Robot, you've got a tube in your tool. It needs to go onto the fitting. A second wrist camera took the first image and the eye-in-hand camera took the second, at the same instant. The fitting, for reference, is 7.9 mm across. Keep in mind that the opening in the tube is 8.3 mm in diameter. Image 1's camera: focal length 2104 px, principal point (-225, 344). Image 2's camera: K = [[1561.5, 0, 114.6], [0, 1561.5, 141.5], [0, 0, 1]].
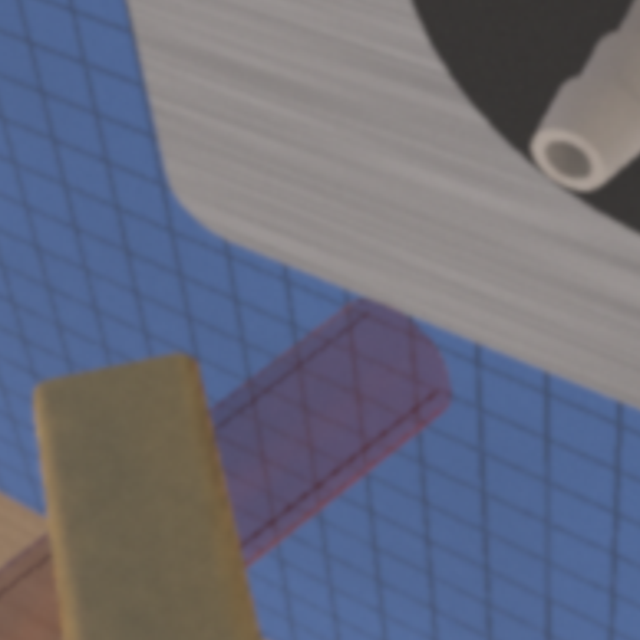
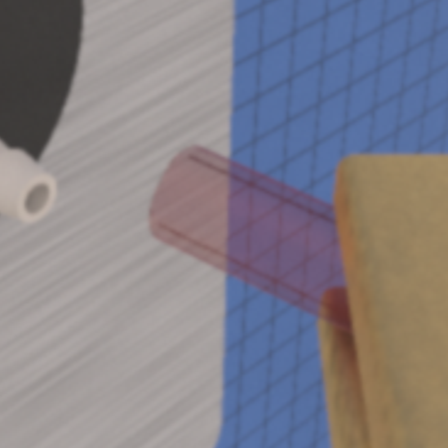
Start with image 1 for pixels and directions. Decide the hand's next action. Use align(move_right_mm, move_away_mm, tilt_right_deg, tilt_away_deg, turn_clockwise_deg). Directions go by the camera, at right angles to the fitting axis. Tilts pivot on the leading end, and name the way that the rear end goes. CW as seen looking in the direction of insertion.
align(0.5, -8.7, 11, 0, 0)
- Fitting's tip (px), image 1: (568, 159)
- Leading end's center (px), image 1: (398, 355)
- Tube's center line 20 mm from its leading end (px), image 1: (213, 499)
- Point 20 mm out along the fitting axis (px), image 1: (426, 332)
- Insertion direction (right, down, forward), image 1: [0.66, -0.67, 0.34]
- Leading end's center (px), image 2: (175, 191)
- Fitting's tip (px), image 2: (37, 198)
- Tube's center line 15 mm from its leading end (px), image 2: (296, 247)
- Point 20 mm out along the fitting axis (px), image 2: (162, 272)
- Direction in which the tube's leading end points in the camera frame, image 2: [-0.82, -0.38, 0.43]
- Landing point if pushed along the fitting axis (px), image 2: (62, 129)
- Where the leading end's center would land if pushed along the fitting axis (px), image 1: (520, 207)
